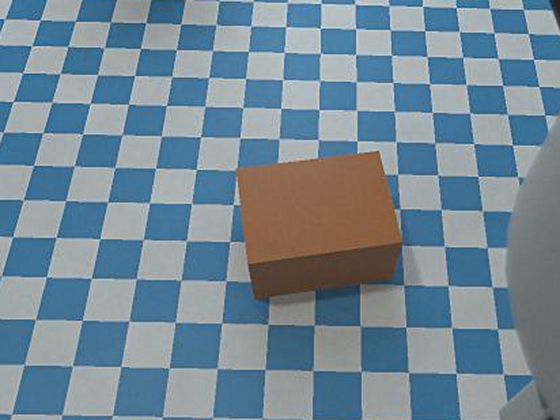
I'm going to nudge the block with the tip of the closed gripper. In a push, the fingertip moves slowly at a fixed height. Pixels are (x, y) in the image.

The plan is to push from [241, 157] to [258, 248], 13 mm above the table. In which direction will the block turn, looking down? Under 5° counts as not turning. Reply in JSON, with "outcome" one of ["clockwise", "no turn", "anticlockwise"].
{"outcome": "anticlockwise"}
